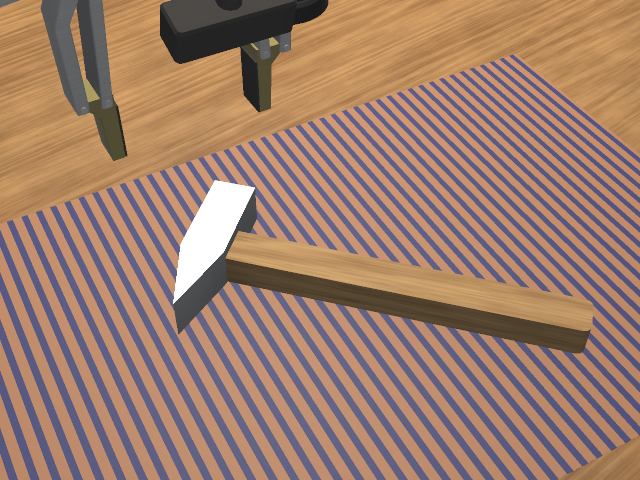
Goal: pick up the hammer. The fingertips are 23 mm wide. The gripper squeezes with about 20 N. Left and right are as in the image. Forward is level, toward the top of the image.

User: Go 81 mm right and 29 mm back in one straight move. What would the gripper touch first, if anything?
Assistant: Nothing
